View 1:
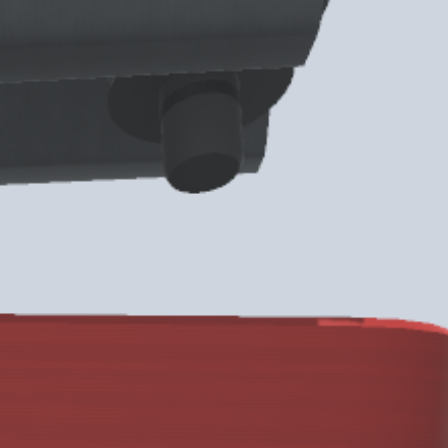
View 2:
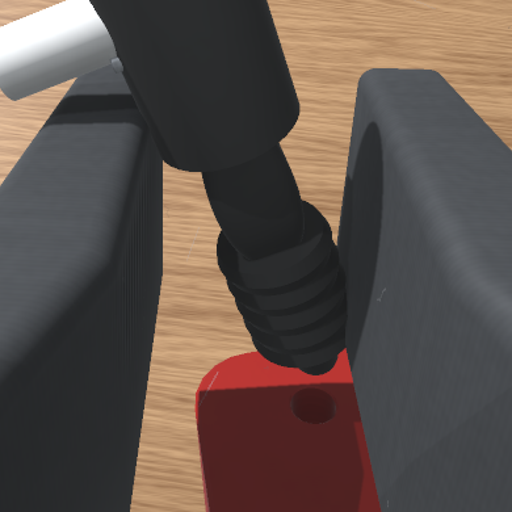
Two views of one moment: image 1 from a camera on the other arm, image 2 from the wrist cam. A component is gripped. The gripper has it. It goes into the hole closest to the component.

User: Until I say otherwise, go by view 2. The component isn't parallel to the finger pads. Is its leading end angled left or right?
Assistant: right
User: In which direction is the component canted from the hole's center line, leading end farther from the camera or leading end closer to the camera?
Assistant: farther
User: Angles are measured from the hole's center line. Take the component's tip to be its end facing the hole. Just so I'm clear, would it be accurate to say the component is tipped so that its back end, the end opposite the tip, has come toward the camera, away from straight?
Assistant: Yes
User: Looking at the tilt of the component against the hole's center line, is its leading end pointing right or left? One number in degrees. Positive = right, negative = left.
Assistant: 14
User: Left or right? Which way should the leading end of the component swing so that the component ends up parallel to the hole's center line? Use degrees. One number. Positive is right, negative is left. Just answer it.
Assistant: -14
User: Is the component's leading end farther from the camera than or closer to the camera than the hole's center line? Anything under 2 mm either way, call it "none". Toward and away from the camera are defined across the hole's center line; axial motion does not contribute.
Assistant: closer
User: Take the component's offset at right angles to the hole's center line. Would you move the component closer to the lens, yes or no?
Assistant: No
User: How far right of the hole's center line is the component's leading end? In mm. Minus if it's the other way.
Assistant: 0.4
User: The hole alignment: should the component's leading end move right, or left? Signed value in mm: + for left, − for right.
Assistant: 0.4
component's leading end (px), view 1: [203, 173]
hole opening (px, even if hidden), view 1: [254, 353]
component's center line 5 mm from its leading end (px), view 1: [199, 95]
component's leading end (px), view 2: [317, 358]
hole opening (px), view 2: [313, 404]
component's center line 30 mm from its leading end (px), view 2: [220, 106]
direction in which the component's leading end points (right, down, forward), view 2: [0.36, 0.80, 0.48]
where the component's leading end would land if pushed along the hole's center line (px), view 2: [316, 429]
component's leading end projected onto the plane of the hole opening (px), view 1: [193, 354]
